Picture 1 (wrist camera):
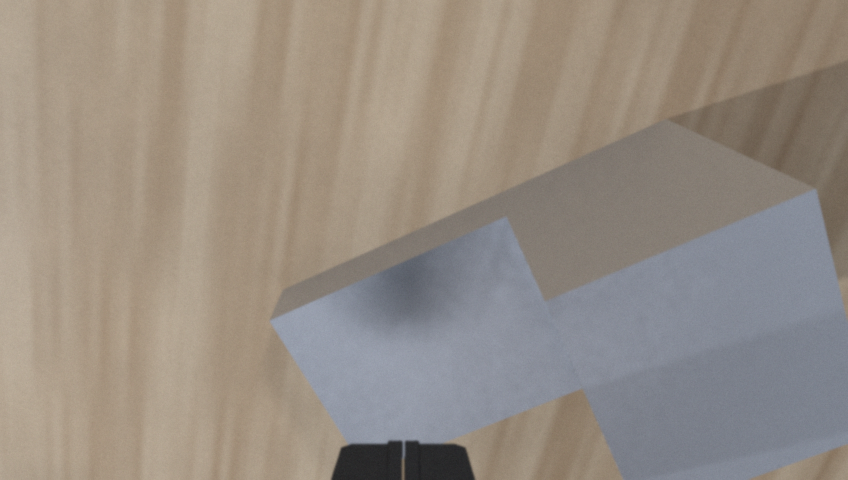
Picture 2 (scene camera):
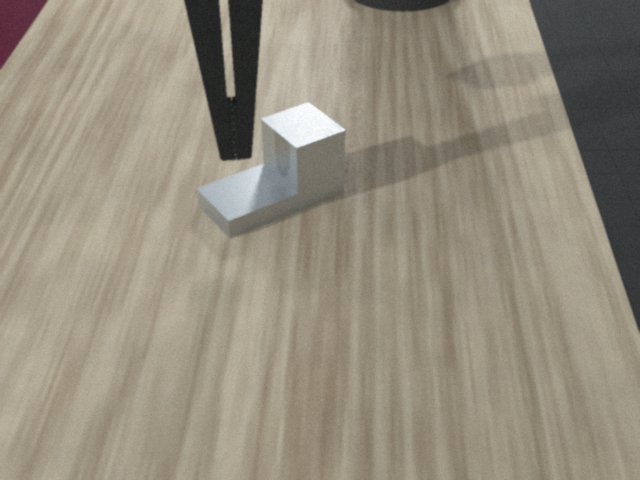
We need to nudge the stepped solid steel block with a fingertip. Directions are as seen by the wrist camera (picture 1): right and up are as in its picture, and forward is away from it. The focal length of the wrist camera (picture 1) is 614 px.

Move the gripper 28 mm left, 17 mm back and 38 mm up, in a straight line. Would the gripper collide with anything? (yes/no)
no

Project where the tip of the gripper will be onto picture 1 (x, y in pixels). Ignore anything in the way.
(144, 174)

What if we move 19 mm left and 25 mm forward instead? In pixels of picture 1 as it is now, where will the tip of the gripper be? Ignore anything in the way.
(302, 413)

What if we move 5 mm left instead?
(368, 464)

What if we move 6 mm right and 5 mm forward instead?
(447, 451)
